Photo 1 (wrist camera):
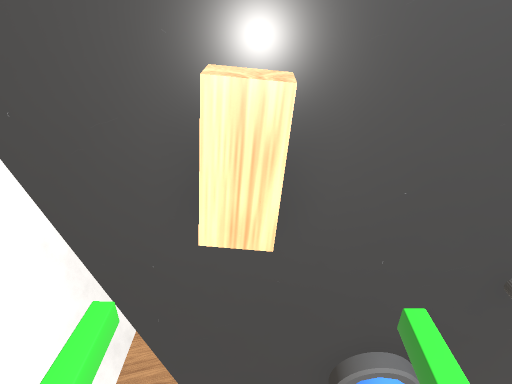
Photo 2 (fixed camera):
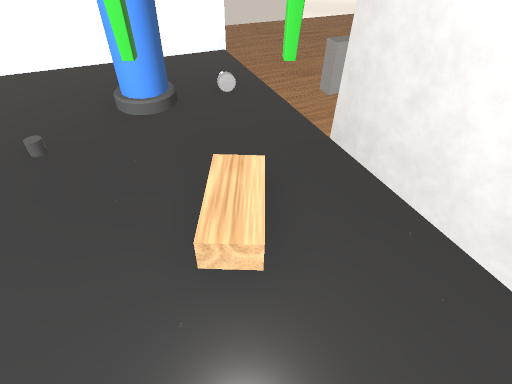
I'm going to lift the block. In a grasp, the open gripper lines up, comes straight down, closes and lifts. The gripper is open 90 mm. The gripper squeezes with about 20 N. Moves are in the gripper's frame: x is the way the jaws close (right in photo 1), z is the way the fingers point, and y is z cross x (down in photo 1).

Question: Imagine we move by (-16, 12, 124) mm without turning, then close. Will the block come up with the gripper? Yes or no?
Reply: Yes
